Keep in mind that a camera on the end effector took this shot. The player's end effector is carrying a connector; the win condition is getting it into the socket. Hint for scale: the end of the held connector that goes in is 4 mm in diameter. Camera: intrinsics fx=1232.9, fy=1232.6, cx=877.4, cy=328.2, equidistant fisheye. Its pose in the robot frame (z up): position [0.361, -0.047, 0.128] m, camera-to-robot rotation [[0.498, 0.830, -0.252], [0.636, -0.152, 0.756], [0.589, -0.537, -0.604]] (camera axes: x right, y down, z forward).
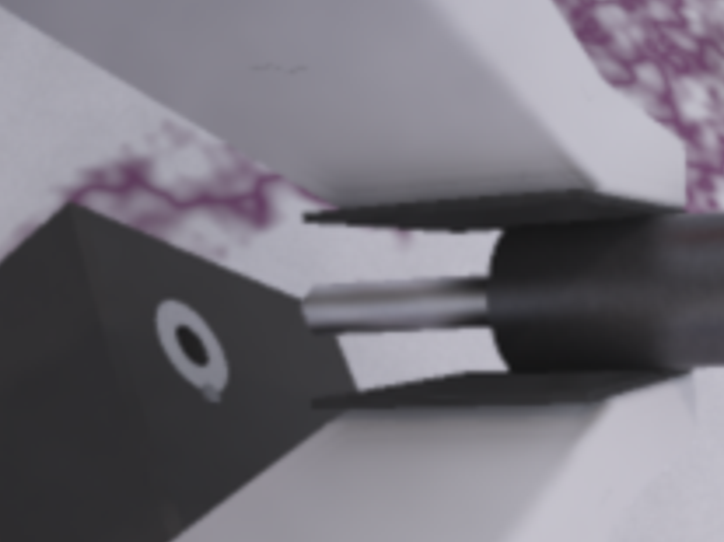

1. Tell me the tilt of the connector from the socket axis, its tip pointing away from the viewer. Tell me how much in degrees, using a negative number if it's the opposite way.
+14
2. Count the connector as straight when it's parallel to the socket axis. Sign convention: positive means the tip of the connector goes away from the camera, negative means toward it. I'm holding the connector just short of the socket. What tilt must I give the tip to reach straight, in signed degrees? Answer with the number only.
-14
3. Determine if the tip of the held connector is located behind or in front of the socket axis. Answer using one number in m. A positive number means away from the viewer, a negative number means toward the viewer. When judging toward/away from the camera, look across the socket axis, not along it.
-0.0072
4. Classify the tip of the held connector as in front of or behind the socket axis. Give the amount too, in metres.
In front, 0.0072 m
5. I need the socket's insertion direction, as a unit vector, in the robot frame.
[0.00, -0.61, -0.79]
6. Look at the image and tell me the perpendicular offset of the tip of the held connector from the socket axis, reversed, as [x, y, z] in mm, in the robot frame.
[-6.7, 3.4, -2.6]
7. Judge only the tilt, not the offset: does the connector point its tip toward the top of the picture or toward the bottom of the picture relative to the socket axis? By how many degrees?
Up, 26°
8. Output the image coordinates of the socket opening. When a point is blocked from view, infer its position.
(191, 346)
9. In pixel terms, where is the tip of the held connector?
(311, 310)
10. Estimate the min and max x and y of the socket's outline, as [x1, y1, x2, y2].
[174, 324, 208, 367]
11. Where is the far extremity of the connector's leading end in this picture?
(320, 306)
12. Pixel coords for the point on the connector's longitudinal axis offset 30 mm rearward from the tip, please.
(672, 291)
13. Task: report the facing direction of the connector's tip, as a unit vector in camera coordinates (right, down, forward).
[-0.99, 0.04, 0.11]
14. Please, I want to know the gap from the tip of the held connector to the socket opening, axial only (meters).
0.0147 m
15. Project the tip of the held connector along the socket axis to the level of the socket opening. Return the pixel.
(183, 404)
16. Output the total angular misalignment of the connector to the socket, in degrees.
29°
